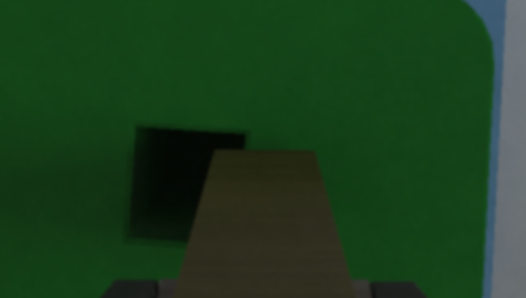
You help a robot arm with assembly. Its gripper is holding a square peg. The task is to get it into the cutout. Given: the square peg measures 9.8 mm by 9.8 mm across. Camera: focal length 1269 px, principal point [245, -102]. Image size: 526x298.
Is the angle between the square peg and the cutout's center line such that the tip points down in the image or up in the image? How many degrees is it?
1° down

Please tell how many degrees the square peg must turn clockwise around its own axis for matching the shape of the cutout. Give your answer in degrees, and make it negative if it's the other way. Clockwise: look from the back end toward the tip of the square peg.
3

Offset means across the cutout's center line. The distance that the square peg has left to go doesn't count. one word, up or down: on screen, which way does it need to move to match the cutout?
up

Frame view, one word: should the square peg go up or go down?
up
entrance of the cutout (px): [186, 186]
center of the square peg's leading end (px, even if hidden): [264, 199]
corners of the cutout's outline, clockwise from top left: [134, 126], [245, 134], [238, 246], [127, 239]
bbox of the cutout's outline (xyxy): [127, 126, 245, 246]
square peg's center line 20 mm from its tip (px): [264, 242]
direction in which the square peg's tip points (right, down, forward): [0.02, 0.06, 1.00]
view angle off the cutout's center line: 11°
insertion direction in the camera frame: [0.04, 0.05, 1.00]

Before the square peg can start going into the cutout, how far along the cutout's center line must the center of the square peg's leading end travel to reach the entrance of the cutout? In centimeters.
Can't tell exactly when looking along the axis: probably 0 to 0.5 cm. A look from the side would settle it.
